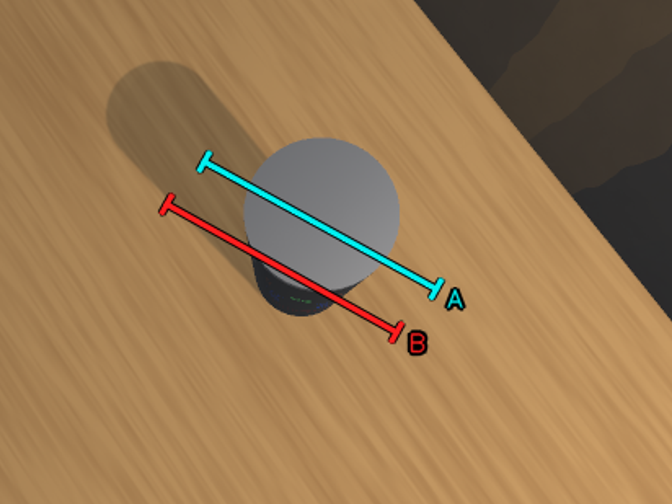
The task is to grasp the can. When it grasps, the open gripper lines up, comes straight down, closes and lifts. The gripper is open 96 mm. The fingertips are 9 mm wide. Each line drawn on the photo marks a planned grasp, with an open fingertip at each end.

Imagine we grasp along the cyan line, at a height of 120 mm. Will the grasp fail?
No.
